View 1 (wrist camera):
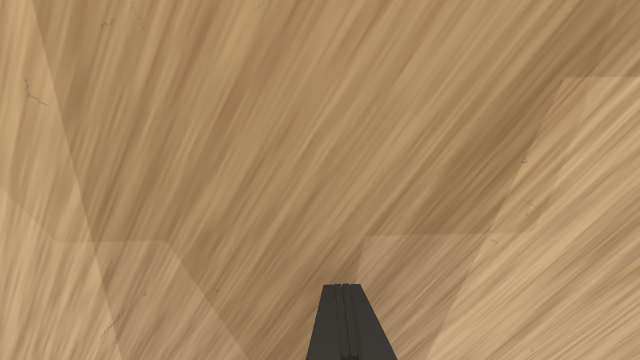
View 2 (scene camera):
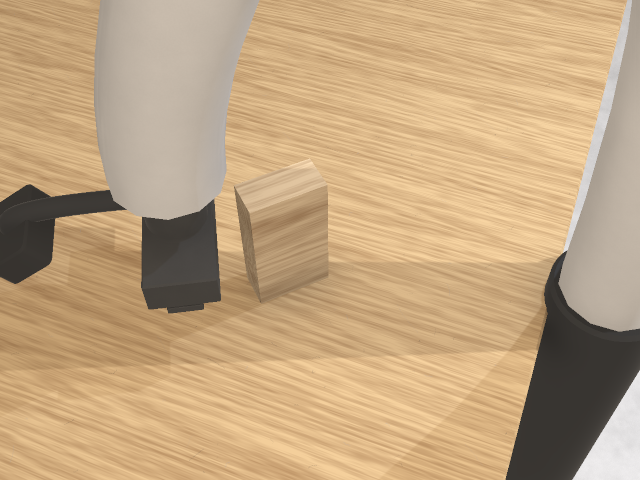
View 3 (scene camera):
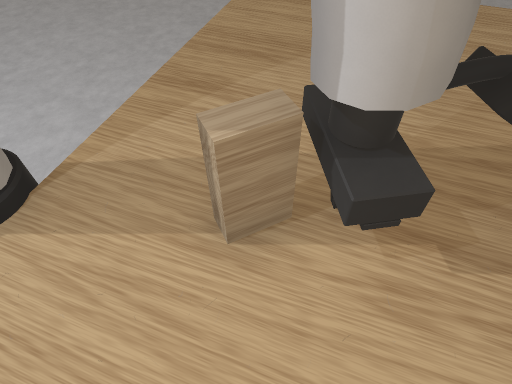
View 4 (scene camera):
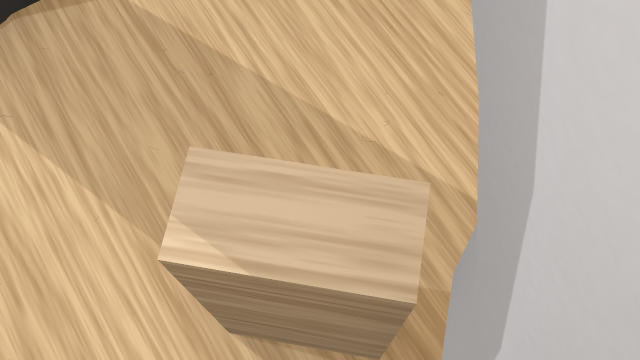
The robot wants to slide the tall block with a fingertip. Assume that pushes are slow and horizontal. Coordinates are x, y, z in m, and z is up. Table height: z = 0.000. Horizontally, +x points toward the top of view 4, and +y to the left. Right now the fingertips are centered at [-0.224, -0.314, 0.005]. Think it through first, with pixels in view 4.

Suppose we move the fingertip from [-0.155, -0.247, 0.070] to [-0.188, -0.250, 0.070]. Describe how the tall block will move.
Center of mass: [305, 276]
Path: [295, 145] to [302, 253]
The push is 0.070 m up, and the edge of the base is 0.015 m past the center of mass.
Tipping takes table friction over about 0.2, and most tables have more.
Answer: It starts to tip over.
